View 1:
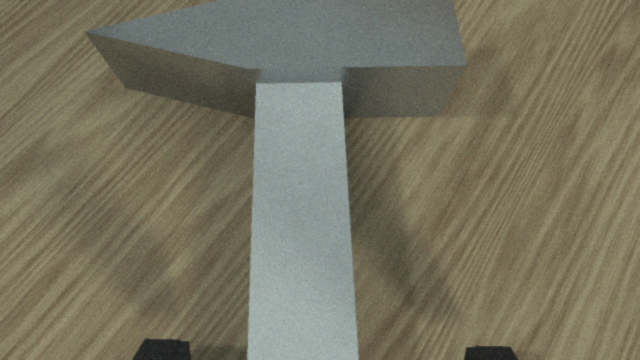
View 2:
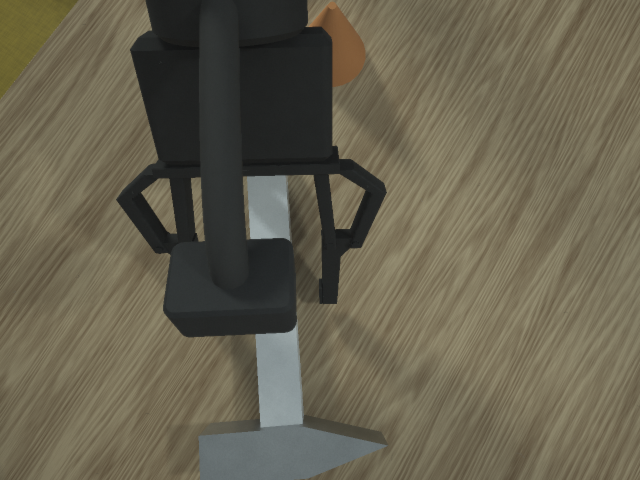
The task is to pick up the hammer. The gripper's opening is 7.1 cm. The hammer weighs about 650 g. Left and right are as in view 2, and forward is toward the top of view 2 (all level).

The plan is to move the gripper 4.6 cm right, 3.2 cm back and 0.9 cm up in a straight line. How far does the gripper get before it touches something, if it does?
About 3.7 cm
